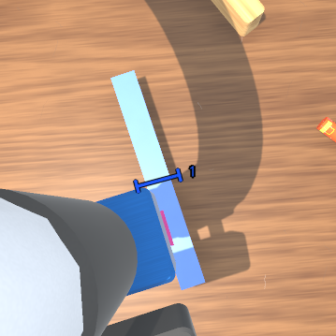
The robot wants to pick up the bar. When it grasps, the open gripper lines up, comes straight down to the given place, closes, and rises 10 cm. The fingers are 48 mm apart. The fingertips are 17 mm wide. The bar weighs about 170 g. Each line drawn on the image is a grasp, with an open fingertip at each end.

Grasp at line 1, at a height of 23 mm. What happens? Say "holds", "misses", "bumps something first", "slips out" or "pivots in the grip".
holds
